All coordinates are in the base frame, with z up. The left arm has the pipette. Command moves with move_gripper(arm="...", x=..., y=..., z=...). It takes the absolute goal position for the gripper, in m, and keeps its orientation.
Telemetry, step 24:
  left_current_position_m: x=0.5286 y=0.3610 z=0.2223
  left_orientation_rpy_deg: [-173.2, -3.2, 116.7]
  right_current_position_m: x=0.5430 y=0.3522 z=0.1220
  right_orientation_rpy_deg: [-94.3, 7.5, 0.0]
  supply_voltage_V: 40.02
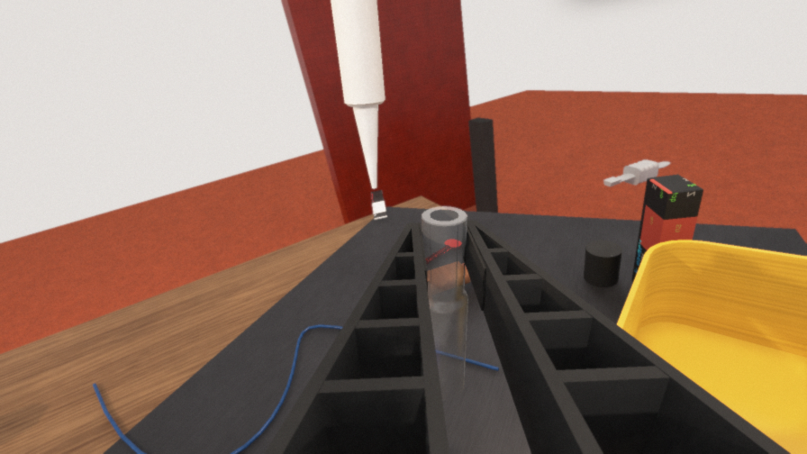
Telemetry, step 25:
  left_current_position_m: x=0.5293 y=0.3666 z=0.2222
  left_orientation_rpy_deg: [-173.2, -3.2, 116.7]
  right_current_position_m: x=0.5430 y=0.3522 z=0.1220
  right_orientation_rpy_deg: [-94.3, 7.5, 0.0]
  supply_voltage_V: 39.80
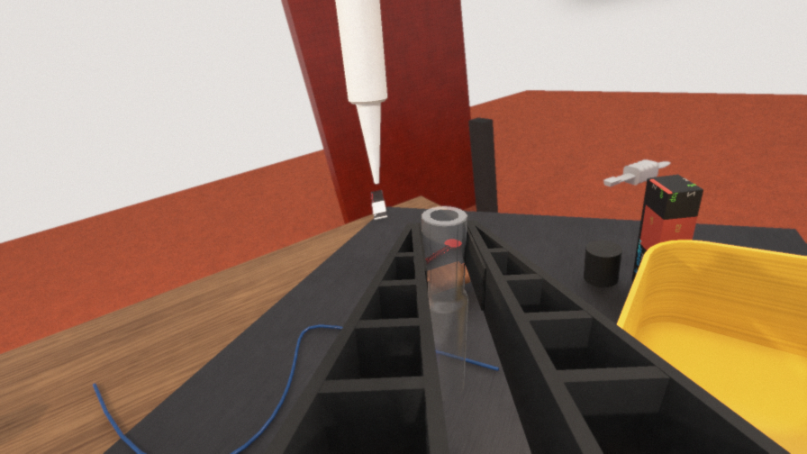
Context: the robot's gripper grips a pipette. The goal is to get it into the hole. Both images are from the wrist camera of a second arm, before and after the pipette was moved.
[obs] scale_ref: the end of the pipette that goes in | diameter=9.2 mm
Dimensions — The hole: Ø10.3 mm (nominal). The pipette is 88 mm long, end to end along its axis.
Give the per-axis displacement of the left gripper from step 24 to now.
x=0.0007 y=0.0056 z=-0.0001
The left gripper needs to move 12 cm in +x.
move_gripper(arm="left", x=0.6493, y=0.3666, z=0.2222)
